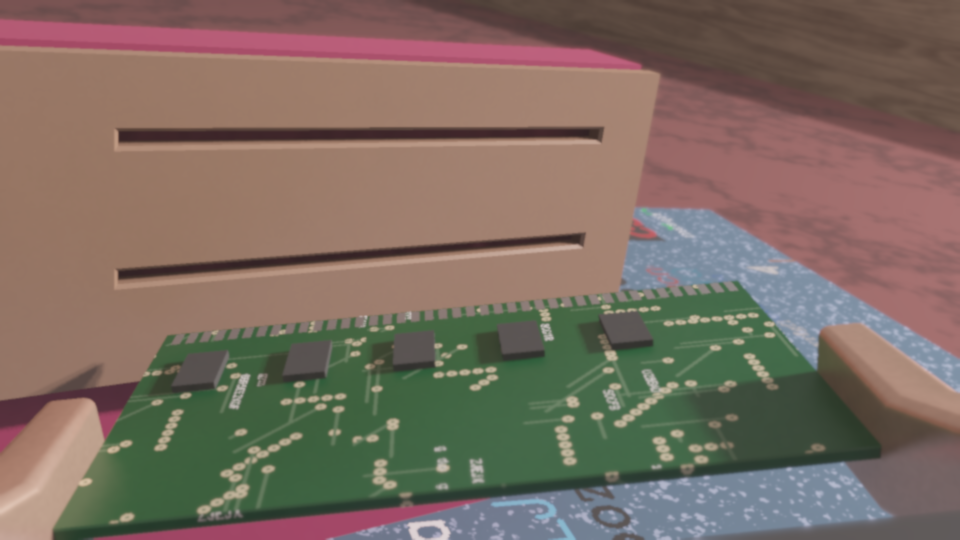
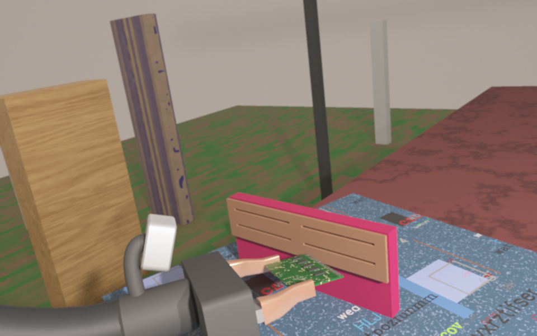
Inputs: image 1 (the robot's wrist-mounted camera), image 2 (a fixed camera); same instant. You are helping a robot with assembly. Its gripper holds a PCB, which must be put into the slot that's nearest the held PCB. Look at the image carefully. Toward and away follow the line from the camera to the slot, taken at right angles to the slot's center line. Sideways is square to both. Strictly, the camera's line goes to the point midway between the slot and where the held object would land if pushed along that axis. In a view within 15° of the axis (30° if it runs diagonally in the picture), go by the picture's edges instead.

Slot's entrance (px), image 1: (383, 256)
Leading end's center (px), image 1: (455, 312)
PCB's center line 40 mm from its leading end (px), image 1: (468, 453)
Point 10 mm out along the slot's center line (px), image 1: (411, 278)
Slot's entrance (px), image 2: (337, 253)
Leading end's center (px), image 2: (323, 264)
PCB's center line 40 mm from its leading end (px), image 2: (285, 275)
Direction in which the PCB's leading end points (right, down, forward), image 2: [0.94, -0.20, 0.29]
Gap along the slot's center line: 23 mm
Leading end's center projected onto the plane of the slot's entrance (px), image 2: (337, 253)
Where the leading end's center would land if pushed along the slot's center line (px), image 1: (383, 256)

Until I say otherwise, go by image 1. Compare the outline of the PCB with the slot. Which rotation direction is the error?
Counterclockwise

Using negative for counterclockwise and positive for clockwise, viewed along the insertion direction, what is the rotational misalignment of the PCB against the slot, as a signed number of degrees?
-12°

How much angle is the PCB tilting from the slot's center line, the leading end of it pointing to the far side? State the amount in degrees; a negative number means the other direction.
24

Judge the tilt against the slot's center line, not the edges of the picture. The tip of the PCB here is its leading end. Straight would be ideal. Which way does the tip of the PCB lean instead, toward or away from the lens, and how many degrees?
Away from the lens, 24°

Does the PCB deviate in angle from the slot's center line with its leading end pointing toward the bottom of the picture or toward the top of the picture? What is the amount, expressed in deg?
Up, 16°

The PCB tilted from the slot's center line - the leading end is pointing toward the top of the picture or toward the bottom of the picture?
Up
